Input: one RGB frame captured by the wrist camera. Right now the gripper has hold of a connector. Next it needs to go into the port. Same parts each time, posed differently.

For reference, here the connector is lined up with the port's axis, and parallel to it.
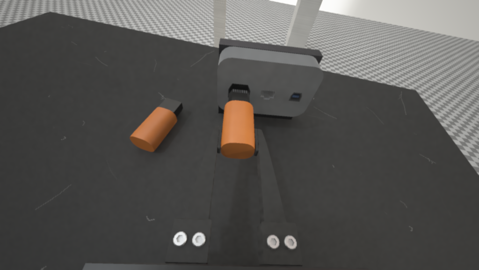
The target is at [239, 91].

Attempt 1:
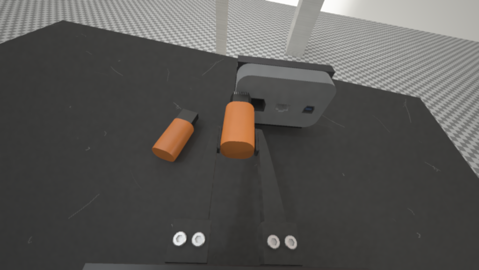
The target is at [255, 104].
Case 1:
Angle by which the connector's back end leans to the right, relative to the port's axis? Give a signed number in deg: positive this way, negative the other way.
-2

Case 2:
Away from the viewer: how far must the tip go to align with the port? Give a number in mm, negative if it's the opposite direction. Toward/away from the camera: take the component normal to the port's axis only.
12

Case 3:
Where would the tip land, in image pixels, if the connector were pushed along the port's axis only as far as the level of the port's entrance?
[240, 95]

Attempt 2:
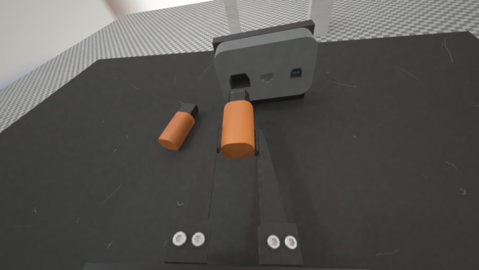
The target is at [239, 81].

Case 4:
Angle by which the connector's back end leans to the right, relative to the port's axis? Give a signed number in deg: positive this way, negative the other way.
0

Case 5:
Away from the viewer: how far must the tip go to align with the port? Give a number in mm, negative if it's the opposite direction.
0

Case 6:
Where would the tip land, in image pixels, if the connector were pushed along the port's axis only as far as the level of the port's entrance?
[239, 81]

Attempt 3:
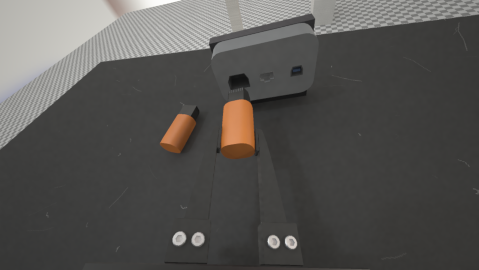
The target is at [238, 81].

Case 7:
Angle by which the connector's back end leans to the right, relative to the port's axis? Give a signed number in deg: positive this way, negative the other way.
0

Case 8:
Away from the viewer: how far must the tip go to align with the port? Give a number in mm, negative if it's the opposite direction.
0

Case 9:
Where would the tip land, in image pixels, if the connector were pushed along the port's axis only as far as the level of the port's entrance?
[238, 81]

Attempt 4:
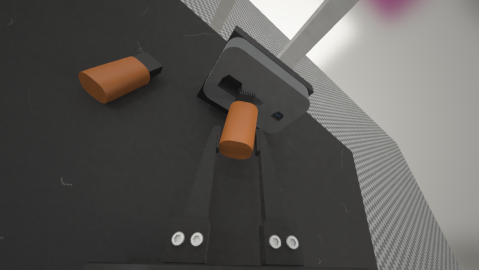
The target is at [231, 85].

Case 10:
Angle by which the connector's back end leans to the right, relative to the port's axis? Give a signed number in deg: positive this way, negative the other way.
0

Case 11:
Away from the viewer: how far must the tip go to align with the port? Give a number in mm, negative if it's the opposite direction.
-7

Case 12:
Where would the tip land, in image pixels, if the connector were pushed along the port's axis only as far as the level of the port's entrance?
[246, 97]

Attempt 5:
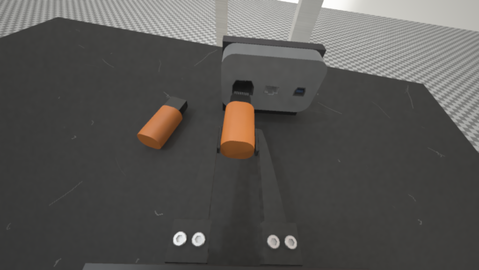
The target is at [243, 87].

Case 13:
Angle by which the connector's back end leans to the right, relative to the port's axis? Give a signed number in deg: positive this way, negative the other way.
-2

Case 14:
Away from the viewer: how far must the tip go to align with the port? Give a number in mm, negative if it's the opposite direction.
-4

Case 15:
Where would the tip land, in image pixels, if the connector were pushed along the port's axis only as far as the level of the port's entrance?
[240, 91]

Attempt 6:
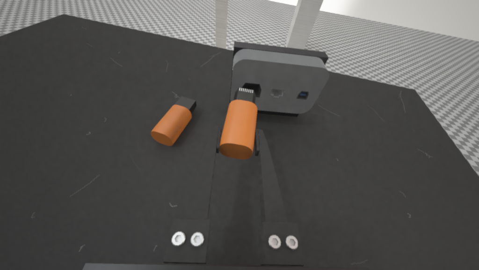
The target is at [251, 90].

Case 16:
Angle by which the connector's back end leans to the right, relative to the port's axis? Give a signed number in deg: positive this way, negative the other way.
-7

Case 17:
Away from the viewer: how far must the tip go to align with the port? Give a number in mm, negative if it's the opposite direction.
9

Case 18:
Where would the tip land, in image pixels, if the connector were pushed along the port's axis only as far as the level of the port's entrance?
[245, 82]

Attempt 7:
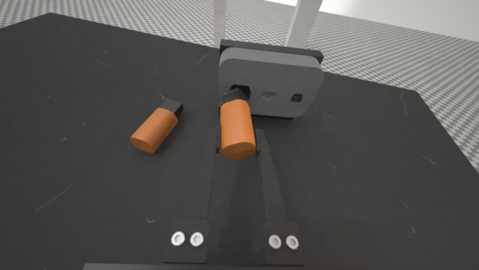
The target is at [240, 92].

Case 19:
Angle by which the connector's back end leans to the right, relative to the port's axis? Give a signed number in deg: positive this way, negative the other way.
6

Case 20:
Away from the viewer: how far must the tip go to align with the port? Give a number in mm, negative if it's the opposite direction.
0

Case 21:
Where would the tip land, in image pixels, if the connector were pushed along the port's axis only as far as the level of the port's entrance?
[233, 91]
